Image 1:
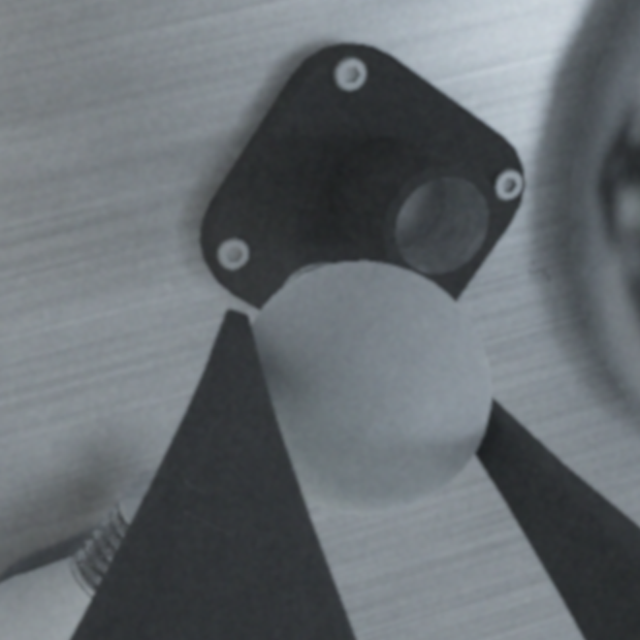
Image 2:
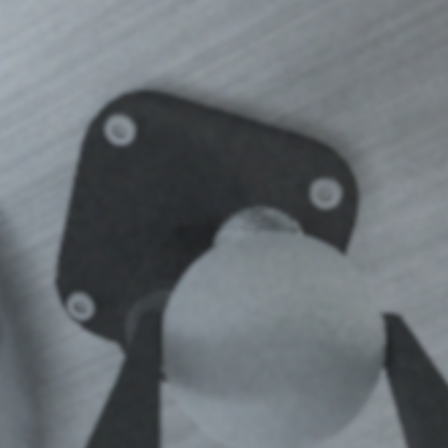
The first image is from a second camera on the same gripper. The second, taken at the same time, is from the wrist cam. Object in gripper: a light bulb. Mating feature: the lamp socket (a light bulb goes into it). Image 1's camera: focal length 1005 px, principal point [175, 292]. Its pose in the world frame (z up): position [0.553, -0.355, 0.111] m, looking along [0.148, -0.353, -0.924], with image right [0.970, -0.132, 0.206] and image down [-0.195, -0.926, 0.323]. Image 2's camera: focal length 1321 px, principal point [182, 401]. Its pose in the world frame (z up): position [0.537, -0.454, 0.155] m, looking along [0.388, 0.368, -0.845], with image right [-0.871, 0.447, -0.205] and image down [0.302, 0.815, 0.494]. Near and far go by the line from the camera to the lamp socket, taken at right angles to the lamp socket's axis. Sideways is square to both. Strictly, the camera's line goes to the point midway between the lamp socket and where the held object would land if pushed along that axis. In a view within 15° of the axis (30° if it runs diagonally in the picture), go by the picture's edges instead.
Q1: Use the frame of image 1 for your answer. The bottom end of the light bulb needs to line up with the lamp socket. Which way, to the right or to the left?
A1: Right

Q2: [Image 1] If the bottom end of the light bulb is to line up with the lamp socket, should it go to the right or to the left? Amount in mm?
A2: Right, 15.8 mm

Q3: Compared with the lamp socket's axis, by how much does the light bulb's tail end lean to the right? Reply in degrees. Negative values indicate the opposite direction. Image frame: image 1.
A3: -12

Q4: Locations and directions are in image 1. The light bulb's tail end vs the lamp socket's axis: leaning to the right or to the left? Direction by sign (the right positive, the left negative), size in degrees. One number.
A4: -12

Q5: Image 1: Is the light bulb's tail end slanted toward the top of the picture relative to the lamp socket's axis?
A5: Yes

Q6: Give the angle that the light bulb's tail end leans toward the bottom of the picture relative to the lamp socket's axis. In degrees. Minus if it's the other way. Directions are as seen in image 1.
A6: -3

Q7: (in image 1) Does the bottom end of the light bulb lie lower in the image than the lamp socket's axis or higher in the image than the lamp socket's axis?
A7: Lower

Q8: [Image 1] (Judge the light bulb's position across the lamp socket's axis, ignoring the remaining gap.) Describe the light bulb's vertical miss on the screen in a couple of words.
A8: Too far down

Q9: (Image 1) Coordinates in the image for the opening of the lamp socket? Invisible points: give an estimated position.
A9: [442, 226]

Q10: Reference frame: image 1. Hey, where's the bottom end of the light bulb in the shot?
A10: [322, 307]

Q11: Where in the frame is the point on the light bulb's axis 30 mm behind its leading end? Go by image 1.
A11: [366, 399]

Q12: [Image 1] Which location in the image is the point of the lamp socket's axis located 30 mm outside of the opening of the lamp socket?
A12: [581, 306]

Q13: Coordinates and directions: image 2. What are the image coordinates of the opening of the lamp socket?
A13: [170, 332]

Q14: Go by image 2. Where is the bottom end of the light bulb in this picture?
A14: [258, 249]

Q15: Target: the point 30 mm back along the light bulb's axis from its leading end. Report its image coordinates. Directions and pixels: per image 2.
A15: [274, 357]

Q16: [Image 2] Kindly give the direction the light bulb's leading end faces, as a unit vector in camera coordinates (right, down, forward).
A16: [-0.01, -0.49, 0.87]

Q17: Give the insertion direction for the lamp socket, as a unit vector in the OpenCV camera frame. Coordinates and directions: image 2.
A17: [0.20, -0.49, 0.85]

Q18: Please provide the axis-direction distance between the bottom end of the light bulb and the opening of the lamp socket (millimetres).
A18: 1.3 mm

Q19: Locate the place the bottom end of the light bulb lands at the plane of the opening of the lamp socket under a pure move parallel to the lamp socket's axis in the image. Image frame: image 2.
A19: [260, 245]

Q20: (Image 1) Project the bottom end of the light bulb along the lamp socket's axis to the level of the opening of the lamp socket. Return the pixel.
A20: [318, 303]

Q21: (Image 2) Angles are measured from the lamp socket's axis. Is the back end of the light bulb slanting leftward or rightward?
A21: It slants rightward.

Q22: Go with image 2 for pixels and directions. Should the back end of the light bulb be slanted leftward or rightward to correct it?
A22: It should be slanted leftward.
